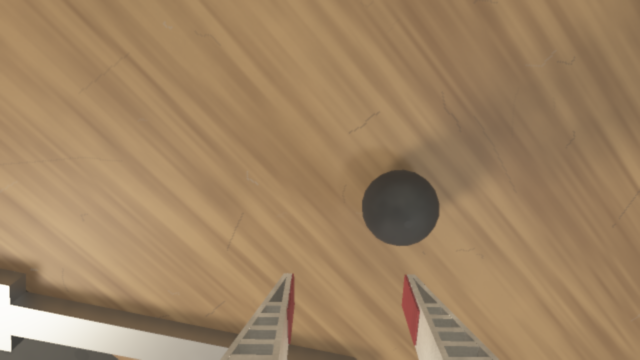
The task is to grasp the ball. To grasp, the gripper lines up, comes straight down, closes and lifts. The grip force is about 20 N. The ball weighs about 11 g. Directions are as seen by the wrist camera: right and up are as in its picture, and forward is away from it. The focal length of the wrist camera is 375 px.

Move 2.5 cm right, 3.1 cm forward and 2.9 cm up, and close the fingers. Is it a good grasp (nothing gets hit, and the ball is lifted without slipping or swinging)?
Yes.
